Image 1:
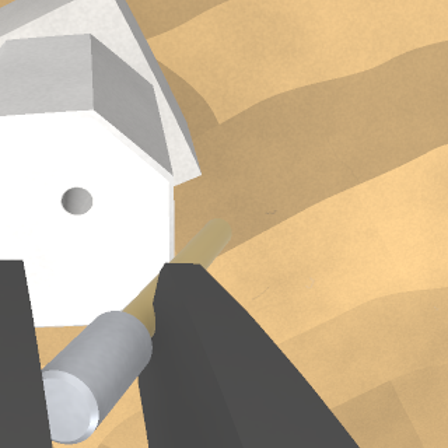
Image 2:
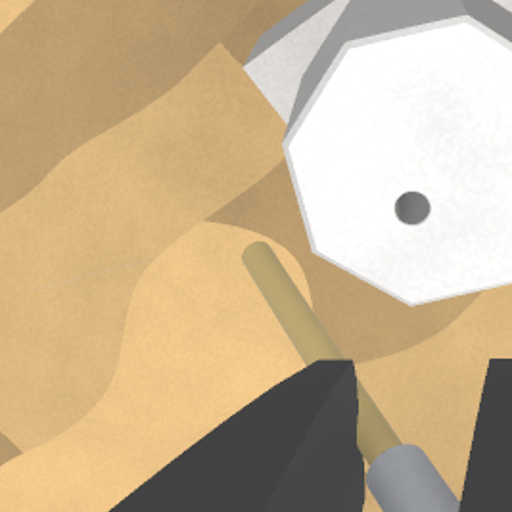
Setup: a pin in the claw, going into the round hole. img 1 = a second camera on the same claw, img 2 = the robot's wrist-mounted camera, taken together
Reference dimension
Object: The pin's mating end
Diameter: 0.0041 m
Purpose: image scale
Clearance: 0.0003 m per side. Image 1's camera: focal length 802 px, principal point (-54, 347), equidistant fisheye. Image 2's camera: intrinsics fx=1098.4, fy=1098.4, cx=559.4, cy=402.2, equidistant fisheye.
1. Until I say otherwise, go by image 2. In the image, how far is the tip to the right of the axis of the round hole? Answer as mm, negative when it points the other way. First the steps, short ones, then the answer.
Tip at (256, 254), round hole at (412, 208)
Gap along the axis ≈ 7.7 mm
Pushed straight in, it lands at (261, 232)
Its miss has a component of 147.6 px to the left
Scale that way ≈ 7.4 px/mm
Offset = 147.6 / 7.4 = 19.9 mm
So: -19.9
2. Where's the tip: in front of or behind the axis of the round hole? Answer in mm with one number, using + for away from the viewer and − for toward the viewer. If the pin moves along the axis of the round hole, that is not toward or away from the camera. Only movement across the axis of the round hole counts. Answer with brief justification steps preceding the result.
Image 2: tip at (256, 254), round hole at (412, 208)
Image 1: tip at (218, 231), round hole at (77, 202)
Let g be the gap along the axis, d the offset away from image 2's camera, and s the offset to the right in image 2
s ≈ -19.9 mm
In image 2 it looks 3.9 mm out along the axis: 0.34 g + 0.92 d + 0.19 s = 3.9
In image 1 it looks 3.4 mm out along the axis: 0.47 g - 0.86 d - 0.22 s = 3.4
Solving: g = 7.9 mm, d = 5.4 mm
So: +5.4
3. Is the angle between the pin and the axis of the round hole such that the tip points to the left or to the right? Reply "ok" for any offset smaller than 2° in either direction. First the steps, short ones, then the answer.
Tip at (256, 254)
30 mm back along its center line: (343, 389)
If it were straight, that would be at (228, 363)
The difference has a component of 115.1 px to the right
At about 9.32 px/mm, that's 115.1 / 9.32 = 12.3 mm
Its back end leans asin(12.3 / 30) = 24° that way, so its tip points to the left
So: Left
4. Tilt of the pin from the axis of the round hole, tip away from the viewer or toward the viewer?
Toward
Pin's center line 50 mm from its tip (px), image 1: (96, 368)
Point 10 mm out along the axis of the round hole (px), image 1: (76, 235)
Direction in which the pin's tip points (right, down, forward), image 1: [0.51, -0.37, 0.78]
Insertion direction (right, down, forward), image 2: [-0.15, -0.50, 0.85]
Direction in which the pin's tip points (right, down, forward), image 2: [-0.51, -0.59, 0.62]
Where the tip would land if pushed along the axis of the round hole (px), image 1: (211, 206)
